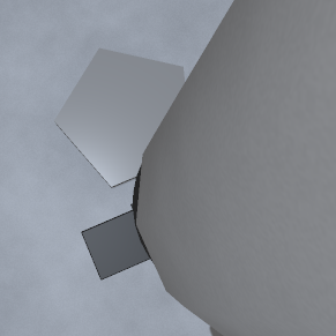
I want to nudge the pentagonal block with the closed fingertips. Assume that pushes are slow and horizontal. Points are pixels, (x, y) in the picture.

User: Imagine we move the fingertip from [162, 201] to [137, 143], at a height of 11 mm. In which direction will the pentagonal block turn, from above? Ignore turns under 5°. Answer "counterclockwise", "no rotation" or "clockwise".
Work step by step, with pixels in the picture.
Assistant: In the picture, it goes mostly up.
The center of mass is at [127, 117].
The push's line passes through the center of mass.
Pushing up, through the center of mass, slides it with almost no turn.
Answer: no rotation
